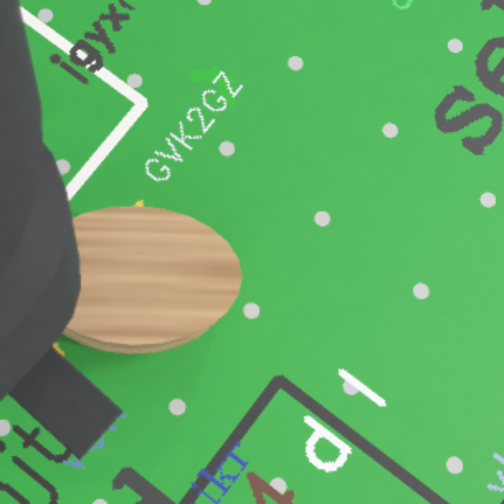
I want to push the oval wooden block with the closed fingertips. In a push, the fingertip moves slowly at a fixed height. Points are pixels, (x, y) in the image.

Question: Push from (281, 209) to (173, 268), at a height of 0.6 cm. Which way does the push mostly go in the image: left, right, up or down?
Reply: left

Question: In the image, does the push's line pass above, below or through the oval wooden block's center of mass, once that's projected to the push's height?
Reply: Through it

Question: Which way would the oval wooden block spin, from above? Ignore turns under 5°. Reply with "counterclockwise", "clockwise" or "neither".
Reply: neither
